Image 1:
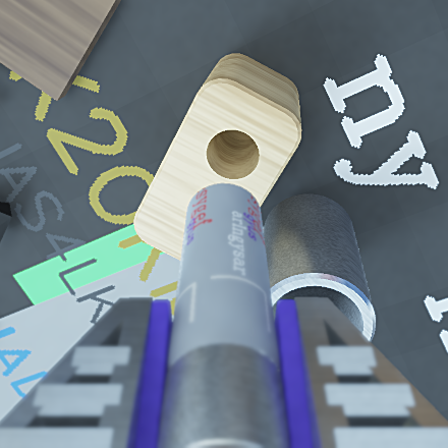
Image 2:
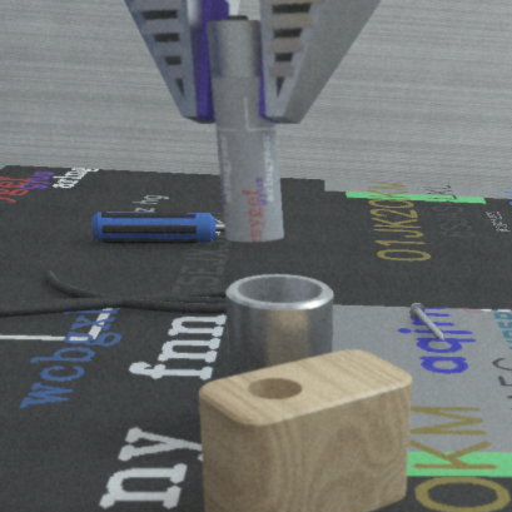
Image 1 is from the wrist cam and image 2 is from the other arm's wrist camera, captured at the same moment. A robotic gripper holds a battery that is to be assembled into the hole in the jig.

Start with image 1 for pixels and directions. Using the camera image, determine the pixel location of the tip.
(223, 214)

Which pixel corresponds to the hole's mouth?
(232, 154)

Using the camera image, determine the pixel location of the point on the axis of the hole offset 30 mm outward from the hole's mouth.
(218, 205)

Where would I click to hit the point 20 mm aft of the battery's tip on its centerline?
(223, 285)

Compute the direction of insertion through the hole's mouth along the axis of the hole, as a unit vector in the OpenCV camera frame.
[0.12, -0.34, 0.93]

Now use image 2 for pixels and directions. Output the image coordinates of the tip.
(255, 239)

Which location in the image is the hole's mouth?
(275, 388)

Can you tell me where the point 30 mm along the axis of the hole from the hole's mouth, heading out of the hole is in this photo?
(273, 282)

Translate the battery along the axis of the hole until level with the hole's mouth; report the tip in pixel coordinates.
(258, 392)

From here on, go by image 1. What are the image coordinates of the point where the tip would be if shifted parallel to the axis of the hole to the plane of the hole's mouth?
(242, 140)

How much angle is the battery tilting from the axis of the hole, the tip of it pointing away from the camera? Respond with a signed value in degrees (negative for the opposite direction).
-3.2

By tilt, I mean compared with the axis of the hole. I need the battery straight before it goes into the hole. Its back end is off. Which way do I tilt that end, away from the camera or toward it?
Toward the camera.

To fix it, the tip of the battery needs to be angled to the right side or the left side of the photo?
It needs to be angled to the right side.

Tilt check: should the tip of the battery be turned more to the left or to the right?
right

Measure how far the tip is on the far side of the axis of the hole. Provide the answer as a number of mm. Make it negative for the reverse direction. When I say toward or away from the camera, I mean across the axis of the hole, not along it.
-5

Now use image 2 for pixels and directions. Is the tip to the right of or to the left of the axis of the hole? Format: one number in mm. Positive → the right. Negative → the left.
-5

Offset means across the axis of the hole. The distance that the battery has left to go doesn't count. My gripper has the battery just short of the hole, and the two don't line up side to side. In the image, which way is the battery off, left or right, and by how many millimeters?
Left, 5 mm
